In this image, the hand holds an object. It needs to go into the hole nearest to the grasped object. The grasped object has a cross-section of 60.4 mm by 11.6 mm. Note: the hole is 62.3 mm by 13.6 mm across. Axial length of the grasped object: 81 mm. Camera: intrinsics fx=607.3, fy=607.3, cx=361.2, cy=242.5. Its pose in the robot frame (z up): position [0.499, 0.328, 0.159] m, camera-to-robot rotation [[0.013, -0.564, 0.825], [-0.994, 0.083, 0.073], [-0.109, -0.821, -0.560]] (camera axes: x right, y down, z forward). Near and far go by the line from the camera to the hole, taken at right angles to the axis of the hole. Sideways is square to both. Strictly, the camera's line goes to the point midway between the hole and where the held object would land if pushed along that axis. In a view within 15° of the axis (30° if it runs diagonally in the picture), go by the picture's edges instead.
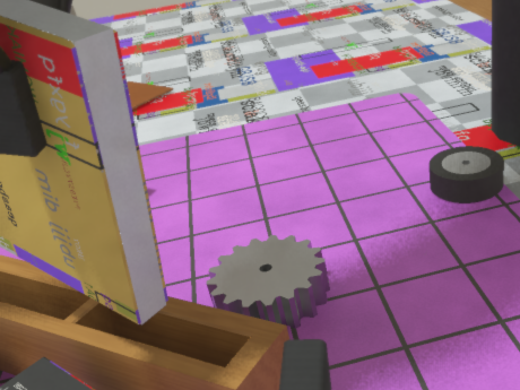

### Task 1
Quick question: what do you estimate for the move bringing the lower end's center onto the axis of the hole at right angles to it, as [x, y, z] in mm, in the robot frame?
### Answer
[-0.7, -17.6, 0.0]
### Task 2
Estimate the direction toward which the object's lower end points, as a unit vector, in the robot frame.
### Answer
[0.09, 0.18, -0.98]
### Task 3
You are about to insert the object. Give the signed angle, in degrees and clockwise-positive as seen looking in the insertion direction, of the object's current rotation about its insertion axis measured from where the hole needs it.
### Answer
+5°
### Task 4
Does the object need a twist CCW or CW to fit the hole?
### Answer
It needs a 5° twist CCW.
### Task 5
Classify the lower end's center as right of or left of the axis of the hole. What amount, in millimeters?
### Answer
left, 14.6 mm
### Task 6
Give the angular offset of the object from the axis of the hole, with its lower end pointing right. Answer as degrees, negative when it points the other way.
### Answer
-6
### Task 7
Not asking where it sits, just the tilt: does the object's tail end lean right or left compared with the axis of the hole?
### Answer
right
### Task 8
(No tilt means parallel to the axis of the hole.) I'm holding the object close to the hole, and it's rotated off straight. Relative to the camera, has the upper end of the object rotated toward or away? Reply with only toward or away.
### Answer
toward
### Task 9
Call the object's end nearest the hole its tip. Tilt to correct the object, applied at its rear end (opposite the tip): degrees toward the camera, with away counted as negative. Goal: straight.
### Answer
-10°
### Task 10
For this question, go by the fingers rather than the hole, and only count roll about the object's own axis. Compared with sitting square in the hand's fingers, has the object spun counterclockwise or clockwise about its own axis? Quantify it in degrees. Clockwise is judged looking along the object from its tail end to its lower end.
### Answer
clockwise, 26 degrees
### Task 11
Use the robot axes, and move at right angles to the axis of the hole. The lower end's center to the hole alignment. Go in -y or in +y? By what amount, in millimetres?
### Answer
-y, 17.6 mm
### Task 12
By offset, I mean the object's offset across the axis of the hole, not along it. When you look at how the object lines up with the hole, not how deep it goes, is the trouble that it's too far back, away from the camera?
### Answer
Yes
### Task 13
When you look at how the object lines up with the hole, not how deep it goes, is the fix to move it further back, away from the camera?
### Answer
No
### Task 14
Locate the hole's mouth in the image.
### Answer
[158, 328]
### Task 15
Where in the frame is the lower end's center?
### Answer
[80, 274]
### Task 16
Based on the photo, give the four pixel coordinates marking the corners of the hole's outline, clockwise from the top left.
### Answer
[74, 321], [103, 297], [249, 335], [224, 365]
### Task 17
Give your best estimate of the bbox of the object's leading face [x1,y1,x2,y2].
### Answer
[2, 231, 165, 324]
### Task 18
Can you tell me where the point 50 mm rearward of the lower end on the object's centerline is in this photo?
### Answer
[35, 128]
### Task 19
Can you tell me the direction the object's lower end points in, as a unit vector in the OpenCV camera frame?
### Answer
[-0.07, 0.77, 0.64]
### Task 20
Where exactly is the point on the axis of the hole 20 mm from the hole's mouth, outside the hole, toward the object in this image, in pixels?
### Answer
[139, 279]
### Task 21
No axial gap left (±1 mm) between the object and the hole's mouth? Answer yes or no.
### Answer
no
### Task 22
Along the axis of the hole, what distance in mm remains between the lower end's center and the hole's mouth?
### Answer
23.3 mm
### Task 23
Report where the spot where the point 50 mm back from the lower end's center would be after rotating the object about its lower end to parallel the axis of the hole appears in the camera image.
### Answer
[9, 121]
